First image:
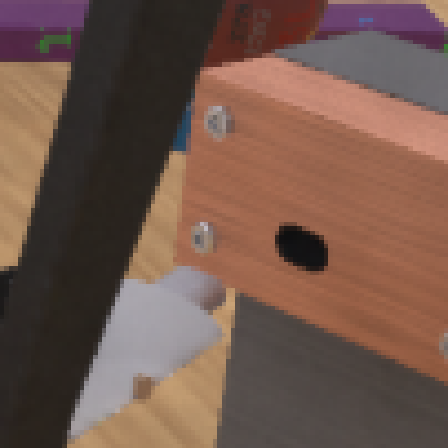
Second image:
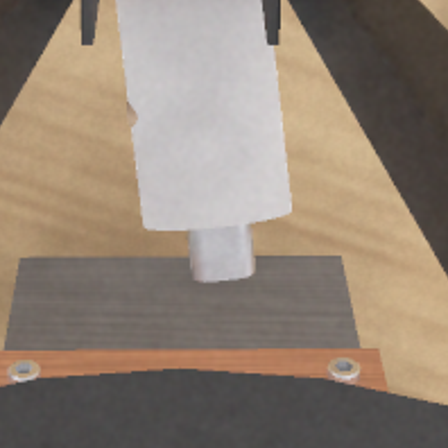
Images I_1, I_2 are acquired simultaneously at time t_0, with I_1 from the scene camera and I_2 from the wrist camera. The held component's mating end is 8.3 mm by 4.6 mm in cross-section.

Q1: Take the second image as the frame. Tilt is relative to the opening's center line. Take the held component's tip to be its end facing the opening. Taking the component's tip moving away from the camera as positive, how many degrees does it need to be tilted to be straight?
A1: 14°
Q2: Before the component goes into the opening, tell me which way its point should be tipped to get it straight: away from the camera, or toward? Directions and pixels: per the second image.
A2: Away
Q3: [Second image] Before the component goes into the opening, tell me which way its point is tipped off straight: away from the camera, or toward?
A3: Toward
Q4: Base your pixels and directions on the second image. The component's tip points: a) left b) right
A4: b
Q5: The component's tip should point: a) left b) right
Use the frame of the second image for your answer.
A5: a
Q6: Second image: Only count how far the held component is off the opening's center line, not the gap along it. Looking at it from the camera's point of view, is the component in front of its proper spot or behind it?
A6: behind
